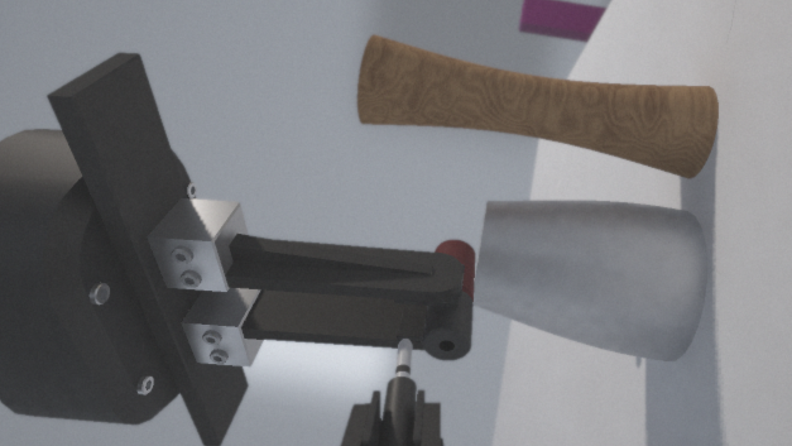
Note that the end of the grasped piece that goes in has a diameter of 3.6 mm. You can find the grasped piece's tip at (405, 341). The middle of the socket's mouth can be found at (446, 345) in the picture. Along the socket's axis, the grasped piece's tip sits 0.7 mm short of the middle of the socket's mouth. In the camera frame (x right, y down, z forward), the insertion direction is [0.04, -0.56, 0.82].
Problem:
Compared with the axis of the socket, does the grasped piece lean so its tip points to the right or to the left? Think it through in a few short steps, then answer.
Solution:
Tip at (405, 341)
20 mm back along its center line: (399, 412)
If it were straight, that would be at (393, 414)
The difference has a component of 6.1 px to the right
At about 4.58 px/mm, that's 6.1 / 4.58 = 1.3 mm
Its tail end leans asin(1.3 / 20) = 4° that way, so its tip points to the left
=> left
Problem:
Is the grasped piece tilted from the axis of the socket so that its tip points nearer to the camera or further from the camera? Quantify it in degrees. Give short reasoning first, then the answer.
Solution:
If it were straight, the grasped piece would be seen about 51° from end-on
It's seen about 49° from end-on
Its tail end leans 51 - 49 = 2° nearer to the camera, so its tip points further from the camera
=> further, 2°
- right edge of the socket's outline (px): (454, 346)
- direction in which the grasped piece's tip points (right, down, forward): [-0.03, -0.54, 0.84]
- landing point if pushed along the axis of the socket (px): (406, 339)
